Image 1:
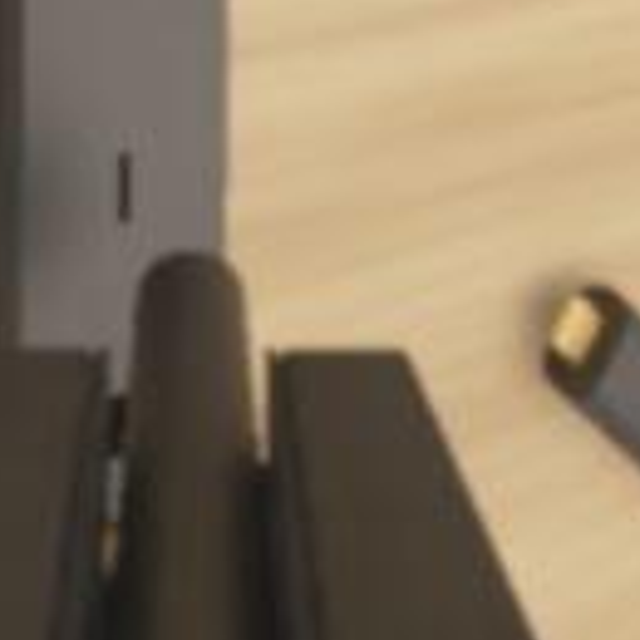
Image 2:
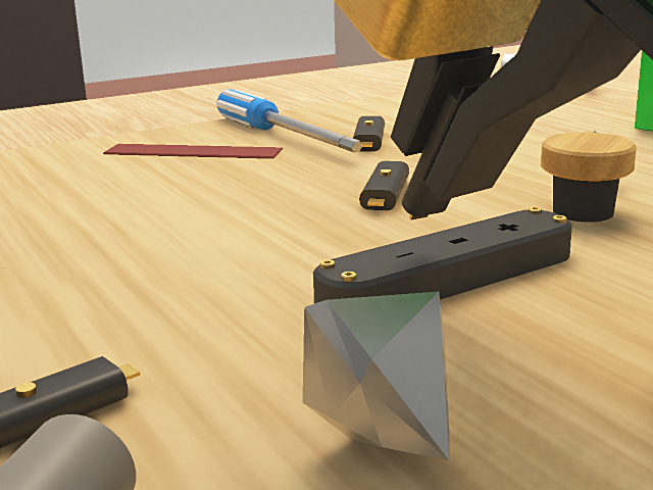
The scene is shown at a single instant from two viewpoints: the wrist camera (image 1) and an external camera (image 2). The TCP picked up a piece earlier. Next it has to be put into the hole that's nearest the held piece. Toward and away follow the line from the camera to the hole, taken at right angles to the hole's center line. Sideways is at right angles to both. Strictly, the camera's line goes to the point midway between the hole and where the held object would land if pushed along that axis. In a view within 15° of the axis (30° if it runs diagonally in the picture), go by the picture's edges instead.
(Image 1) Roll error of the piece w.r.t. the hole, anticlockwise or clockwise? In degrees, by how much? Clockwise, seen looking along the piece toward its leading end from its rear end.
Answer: clockwise, 5 degrees

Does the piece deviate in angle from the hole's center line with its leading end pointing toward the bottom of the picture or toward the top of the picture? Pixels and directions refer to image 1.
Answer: up

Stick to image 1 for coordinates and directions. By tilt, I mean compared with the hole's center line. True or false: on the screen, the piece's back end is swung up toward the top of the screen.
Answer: False

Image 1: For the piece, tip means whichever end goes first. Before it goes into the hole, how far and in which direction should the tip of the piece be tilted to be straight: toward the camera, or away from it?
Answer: 23° toward the camera

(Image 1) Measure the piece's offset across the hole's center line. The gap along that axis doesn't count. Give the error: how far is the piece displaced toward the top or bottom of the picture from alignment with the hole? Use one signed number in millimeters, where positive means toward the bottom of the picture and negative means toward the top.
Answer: +3 mm

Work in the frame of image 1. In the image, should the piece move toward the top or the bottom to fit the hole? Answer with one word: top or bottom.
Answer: top

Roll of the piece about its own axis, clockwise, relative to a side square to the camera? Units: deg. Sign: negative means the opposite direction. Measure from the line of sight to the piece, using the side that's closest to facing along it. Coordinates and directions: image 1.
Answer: 5

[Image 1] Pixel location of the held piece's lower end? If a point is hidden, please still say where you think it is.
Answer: (187, 305)

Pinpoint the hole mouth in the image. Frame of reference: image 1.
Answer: (123, 188)

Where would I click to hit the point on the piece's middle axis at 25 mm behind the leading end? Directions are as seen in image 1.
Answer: (187, 573)

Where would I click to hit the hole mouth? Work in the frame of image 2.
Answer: (404, 255)

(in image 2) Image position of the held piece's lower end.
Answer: (418, 217)

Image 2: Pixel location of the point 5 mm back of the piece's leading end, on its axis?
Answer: (423, 205)

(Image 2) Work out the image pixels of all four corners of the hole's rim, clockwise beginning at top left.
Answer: (395, 256), (412, 252), (414, 253), (397, 258)

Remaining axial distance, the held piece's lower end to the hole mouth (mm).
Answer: 10 mm

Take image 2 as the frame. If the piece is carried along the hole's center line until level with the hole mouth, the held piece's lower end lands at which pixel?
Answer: (417, 251)

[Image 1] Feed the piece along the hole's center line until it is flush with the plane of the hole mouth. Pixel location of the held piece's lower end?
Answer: (121, 242)

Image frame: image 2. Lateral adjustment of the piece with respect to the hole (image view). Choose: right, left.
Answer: Left

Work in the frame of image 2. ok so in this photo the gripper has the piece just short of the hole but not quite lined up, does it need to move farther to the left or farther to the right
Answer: farther to the left
